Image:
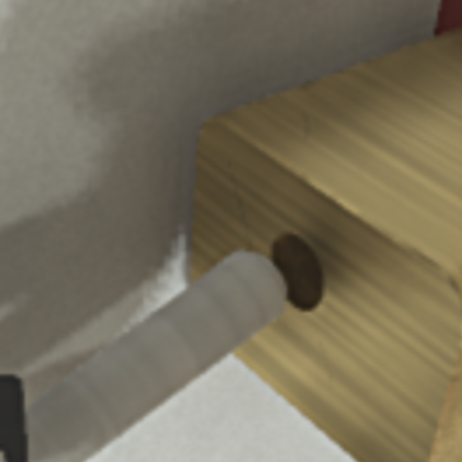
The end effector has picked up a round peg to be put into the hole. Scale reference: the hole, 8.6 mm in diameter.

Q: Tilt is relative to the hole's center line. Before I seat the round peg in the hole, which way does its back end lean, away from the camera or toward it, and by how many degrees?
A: Away from the camera, by 11 degrees.

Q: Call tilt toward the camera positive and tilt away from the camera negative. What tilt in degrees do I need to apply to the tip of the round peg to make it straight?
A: -11°

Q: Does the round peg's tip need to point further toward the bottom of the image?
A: Yes

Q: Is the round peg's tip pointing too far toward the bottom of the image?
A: No

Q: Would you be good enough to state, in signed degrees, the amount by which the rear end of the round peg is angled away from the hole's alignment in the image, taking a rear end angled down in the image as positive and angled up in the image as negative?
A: +13°

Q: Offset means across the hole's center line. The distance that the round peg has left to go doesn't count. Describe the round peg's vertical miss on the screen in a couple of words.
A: Too far up

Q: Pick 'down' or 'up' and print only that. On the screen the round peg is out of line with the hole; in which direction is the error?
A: up
